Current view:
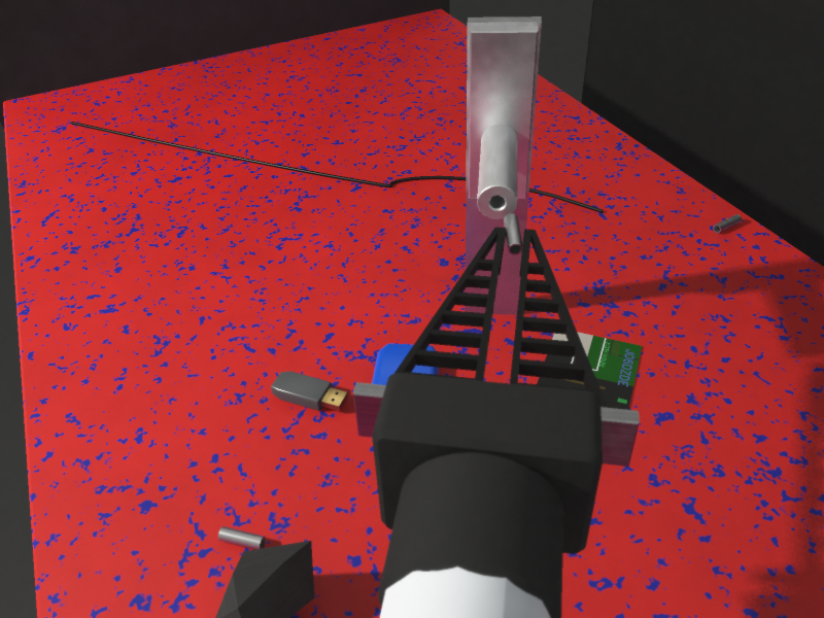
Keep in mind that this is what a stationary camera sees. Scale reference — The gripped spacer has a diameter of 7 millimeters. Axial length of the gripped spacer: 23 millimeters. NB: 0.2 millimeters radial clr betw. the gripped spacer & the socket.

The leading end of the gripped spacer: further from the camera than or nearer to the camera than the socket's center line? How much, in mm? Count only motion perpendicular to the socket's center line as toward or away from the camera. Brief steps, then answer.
Leading end at [511, 219], socket at [497, 203]
Gap along the axis ≈ 3.6 mm
Pushed straight in, it lands at [511, 215]
Its miss has a component of 12.2 px further from the camera
Scale that way ≈ 1.75 px/mm
Offset = 12.2 / 1.75 = 7.0 mm
So: 7.0 mm further
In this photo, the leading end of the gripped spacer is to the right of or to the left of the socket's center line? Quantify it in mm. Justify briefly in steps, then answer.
Leading end at [511, 219], socket at [497, 203]
Gap along the axis ≈ 3.6 mm
Pushed straight in, it lands at [511, 215]
Its miss has a component of 13.8 px to the right
Scale that way ≈ 2.1 px/mm
Offset = 13.8 / 2.1 = 6.6 mm
So: 6.6 mm right
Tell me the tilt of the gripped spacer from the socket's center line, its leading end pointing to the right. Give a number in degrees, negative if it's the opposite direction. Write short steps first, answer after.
Leading end at [511, 219]
20 mm back along its center line: [514, 245]
If it were straight, that would be at [510, 244]
The difference has a component of 4.0 px to the right
At about 2.2 px/mm, that's 4.0 / 2.2 = 1.8 mm
Its rear end leans asin(1.8 / 20) = 5° that way, so its leading end points to the left
So: -5
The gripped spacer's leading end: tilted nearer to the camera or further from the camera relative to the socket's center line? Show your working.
Leading end at [511, 219]
20 mm back along its center line: [514, 245]
If it were straight, that would be at [510, 244]
The difference has a component of 1.6 px further from the camera
At about 1.76 px/mm, that's 1.6 / 1.76 = 0.9 mm
Its rear end leans asin(0.9 / 20) = 3° that way, so its leading end points nearer to the camera
So: Nearer
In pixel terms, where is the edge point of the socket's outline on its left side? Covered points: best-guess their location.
[489, 203]
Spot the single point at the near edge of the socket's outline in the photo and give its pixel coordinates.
[497, 196]
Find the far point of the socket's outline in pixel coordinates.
[497, 209]
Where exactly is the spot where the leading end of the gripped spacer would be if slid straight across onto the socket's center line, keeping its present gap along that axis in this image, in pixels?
[497, 207]
